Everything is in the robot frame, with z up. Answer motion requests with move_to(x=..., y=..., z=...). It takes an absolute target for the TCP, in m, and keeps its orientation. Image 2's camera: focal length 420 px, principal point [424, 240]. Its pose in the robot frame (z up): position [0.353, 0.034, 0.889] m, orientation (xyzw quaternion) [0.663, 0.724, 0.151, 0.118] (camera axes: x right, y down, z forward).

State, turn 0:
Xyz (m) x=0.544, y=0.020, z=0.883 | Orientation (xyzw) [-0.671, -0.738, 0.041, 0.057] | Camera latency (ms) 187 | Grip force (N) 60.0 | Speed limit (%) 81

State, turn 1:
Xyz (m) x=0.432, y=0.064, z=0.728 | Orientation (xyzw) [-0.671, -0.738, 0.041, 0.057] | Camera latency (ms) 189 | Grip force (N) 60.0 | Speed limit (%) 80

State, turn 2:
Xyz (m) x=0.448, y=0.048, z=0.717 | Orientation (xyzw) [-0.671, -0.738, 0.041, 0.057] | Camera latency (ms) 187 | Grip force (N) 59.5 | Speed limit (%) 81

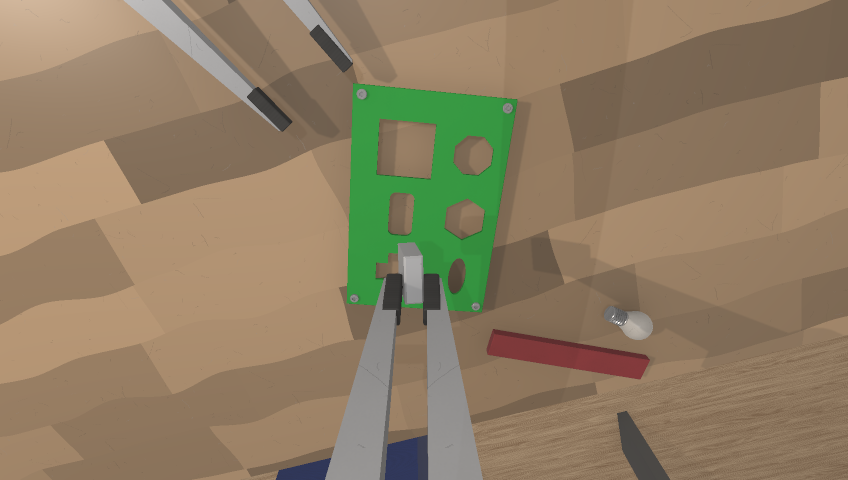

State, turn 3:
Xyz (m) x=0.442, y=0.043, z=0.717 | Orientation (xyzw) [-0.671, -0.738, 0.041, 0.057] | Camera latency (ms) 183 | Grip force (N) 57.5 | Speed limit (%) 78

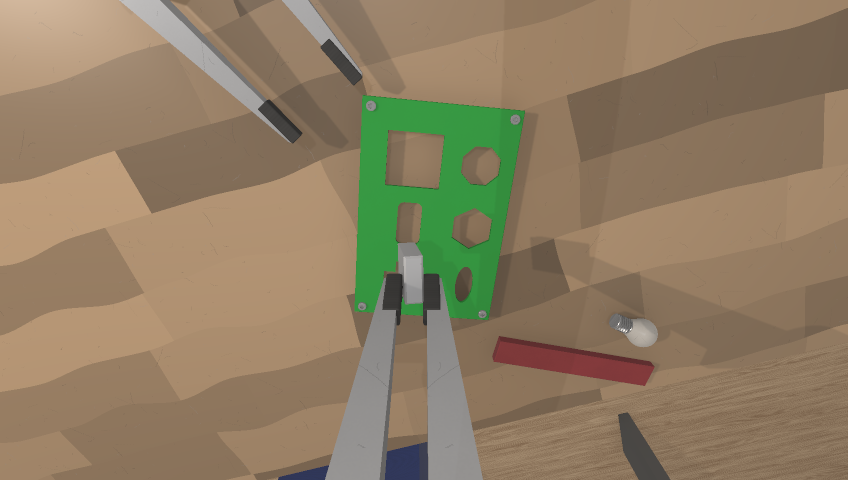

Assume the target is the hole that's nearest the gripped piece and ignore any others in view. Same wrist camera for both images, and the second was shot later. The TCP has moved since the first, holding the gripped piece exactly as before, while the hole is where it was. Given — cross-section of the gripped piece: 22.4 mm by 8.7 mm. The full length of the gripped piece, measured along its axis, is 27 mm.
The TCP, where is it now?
x=0.442, y=0.043, z=0.717

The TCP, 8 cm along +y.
move_to(x=0.442, y=0.123, z=0.717)
